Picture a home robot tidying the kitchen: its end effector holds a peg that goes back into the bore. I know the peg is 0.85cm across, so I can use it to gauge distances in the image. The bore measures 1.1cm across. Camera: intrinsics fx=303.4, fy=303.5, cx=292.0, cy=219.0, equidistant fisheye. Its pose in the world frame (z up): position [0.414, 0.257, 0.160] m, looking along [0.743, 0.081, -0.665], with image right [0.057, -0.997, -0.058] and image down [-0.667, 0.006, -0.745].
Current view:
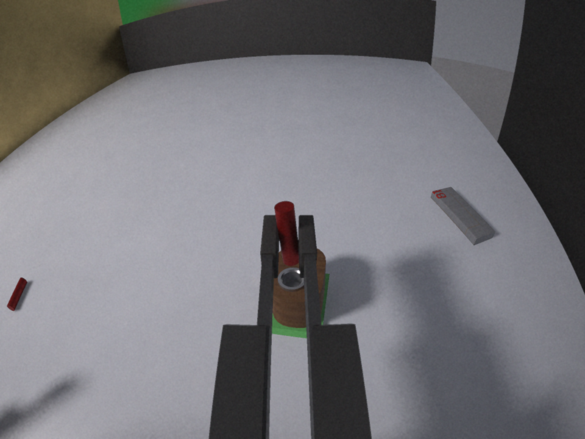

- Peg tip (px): (291, 259)
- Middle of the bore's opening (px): (292, 278)
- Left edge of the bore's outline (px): (282, 278)
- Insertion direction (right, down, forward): [0.05, 0.79, 0.61]
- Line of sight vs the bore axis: 41 degrees
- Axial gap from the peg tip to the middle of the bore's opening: 18.6 mm
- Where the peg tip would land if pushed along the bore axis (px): (293, 284)
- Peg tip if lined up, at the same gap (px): (290, 253)
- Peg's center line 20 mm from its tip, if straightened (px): (289, 227)
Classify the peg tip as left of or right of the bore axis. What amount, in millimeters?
Right, 0.2 mm
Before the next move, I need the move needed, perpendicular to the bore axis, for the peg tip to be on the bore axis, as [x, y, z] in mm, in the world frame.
[4.3, 0.7, -0.3]
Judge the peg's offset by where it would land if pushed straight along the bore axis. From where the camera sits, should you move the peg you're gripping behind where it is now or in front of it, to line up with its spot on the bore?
Behind
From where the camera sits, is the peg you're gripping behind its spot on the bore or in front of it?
In front
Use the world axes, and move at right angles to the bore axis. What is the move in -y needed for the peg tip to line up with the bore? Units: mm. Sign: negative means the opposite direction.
-0.7
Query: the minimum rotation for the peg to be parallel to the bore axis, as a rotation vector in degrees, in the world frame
[3, -1, 0]
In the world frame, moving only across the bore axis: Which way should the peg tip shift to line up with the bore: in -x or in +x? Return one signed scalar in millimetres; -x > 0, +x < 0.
-4.3
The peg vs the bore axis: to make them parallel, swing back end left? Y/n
No
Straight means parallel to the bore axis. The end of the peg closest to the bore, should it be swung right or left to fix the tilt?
It should be swung left.
